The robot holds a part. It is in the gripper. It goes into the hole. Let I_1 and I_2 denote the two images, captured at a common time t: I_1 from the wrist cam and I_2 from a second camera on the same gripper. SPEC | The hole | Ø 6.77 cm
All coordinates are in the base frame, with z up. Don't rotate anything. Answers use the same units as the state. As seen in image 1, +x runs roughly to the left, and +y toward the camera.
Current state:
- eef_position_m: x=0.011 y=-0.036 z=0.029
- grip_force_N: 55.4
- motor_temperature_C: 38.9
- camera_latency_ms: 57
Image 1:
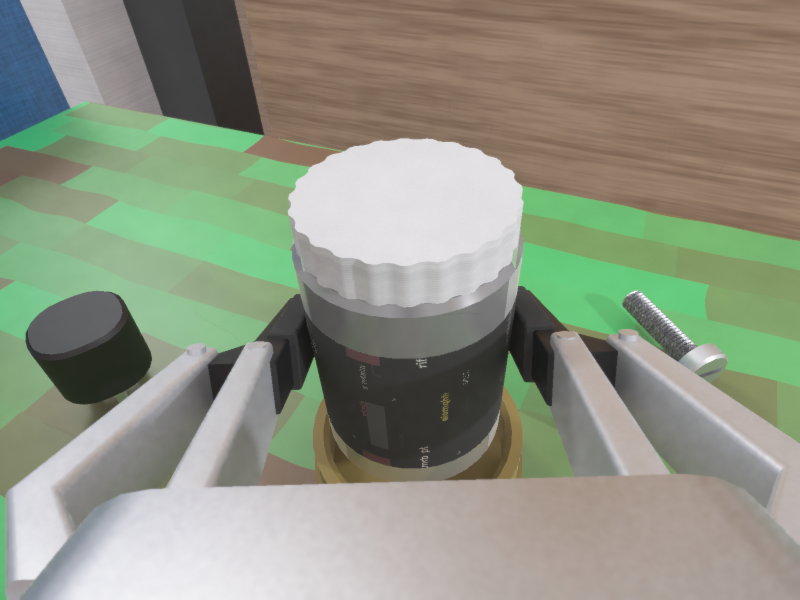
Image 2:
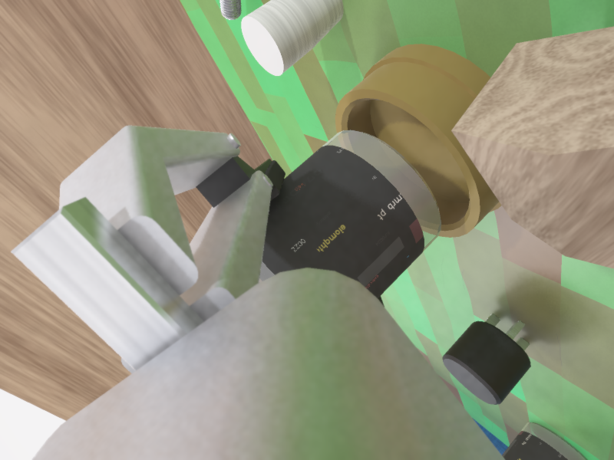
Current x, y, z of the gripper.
x=0.011 y=-0.036 z=0.029
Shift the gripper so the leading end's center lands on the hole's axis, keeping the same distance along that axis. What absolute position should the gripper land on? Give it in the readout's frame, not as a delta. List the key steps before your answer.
Now at x=0.011 y=-0.036 z=0.029
Move by x=-0.001 y=-0.001 z=0.000
x: 0.011 - 0.001 = 0.010
y: -0.036 - 0.001 = -0.037
z: 0.029 + 0.000 = 0.029
=> x=0.010 y=-0.037 z=0.029
